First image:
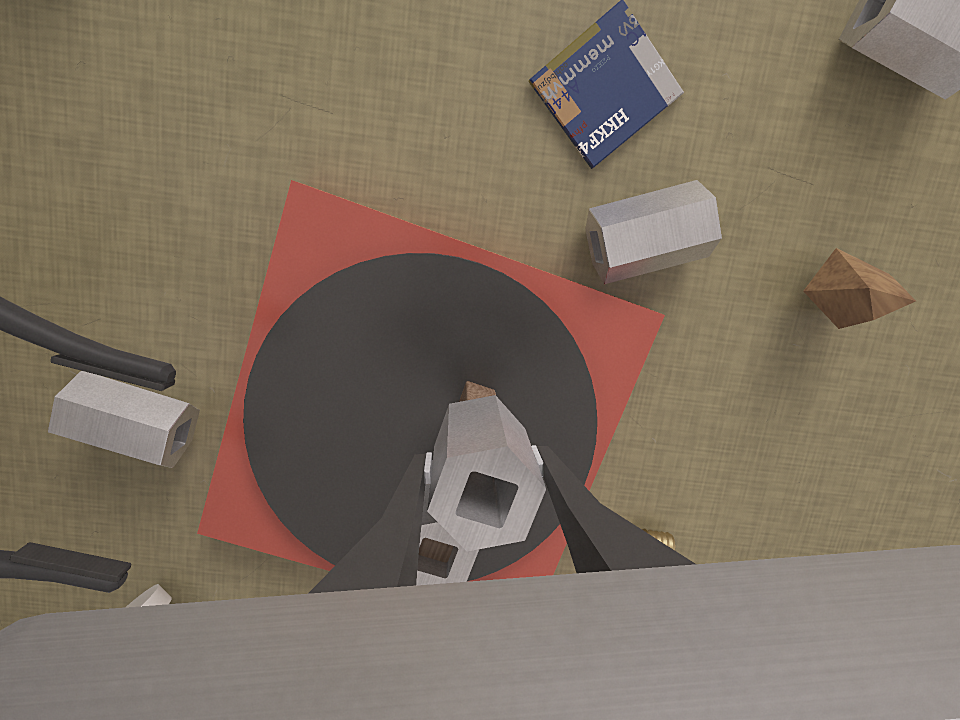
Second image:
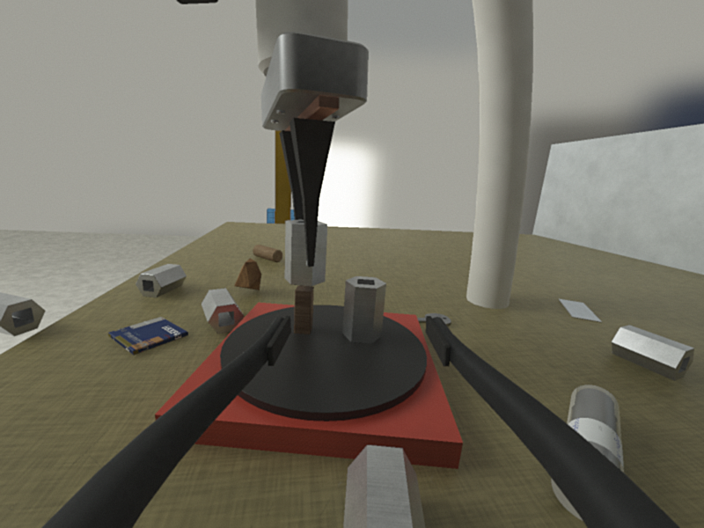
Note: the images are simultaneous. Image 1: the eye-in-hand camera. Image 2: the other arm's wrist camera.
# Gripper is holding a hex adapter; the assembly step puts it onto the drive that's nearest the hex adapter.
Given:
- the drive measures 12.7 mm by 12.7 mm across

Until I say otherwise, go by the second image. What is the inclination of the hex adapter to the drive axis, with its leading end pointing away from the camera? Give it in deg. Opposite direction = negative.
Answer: -0.3

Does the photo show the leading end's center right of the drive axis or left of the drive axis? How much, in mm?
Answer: 0.0 mm

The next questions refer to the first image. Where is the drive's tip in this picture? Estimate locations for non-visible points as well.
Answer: [478, 429]

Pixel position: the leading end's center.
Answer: [479, 436]

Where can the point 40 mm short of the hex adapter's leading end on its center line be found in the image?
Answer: [485, 492]

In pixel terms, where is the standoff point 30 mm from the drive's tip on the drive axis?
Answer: [482, 465]

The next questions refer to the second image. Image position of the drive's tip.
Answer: [304, 288]

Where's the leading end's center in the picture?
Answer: [304, 280]

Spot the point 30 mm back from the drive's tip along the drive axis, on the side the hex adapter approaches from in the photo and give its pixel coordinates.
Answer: [305, 250]

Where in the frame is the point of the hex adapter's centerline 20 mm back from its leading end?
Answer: [305, 254]

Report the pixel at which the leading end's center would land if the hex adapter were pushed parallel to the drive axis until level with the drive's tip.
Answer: [304, 288]

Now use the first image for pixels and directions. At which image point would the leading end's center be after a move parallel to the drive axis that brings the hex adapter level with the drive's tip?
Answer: [478, 429]
